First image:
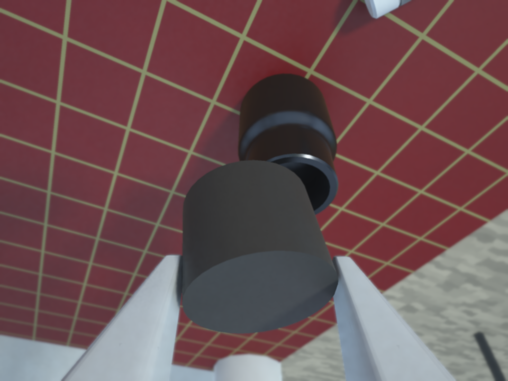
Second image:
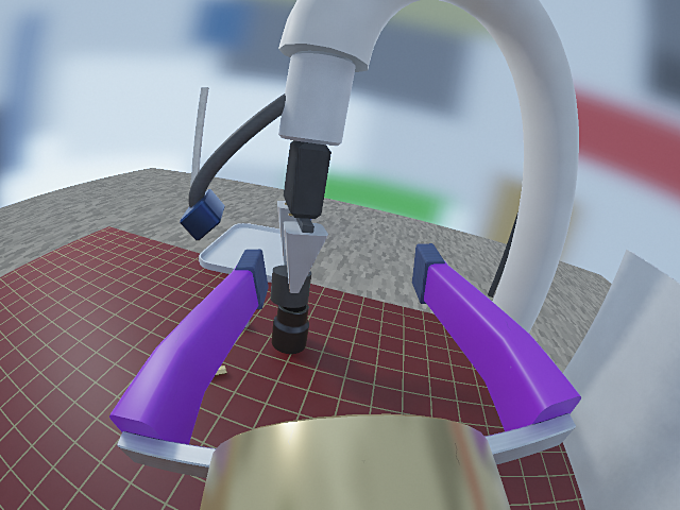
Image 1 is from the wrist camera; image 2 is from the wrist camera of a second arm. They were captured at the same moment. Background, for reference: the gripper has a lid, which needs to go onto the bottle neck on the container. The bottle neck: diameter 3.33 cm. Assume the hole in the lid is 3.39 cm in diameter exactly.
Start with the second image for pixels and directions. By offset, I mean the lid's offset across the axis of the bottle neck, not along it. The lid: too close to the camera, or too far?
Too close

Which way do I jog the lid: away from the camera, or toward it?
away
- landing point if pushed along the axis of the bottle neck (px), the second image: [287, 313]
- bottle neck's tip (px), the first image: [291, 191]
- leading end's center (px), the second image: [289, 299]
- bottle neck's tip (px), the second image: [293, 305]
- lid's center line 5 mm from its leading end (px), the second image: [289, 295]
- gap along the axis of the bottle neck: 0.0165 m
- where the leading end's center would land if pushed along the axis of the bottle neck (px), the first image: [246, 173]
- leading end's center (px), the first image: [245, 208]
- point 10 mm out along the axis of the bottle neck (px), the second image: [294, 297]
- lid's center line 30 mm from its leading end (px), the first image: [261, 297]

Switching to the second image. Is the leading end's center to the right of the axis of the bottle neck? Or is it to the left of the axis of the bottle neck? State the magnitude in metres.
left, 0.0052 m

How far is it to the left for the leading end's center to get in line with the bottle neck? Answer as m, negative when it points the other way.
-0.0052

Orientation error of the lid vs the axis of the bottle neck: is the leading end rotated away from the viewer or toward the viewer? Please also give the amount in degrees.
toward, 8°
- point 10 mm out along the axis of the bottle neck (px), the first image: [294, 212]

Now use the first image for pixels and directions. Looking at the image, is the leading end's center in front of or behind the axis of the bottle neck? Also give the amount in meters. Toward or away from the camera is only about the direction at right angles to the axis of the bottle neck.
in front, 0.0099 m

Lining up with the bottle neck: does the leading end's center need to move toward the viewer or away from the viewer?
away

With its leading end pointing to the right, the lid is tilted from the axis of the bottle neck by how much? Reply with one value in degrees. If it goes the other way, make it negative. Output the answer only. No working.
-8

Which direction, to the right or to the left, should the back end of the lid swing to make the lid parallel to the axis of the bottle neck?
left
